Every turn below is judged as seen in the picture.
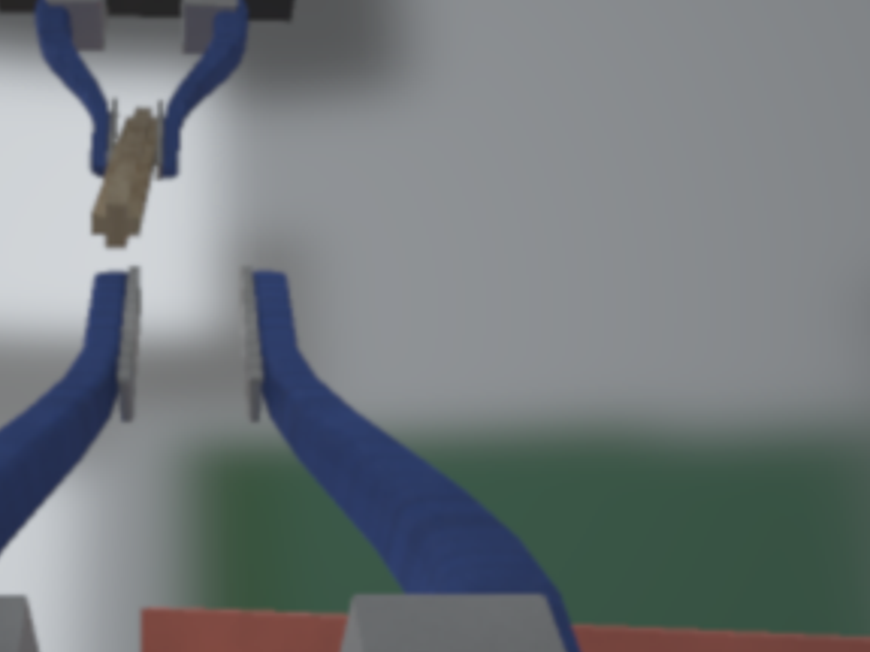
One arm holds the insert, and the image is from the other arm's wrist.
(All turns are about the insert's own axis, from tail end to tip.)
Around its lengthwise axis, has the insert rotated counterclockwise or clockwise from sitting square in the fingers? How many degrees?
0 degrees
